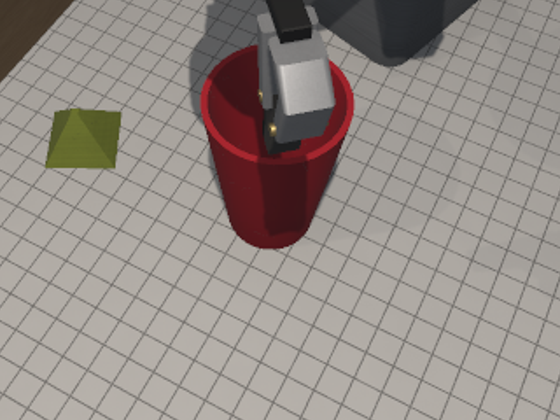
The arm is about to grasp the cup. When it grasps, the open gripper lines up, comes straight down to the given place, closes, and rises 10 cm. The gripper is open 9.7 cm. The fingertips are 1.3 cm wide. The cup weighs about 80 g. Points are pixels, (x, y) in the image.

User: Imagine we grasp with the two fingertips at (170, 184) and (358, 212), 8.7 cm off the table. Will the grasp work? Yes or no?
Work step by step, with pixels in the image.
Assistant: Way in: clear.
The fingers overlap it by 2.8 cm from their tips.
They meet a corner or a slope.
That's too steep for friction to hold.
Answer: No
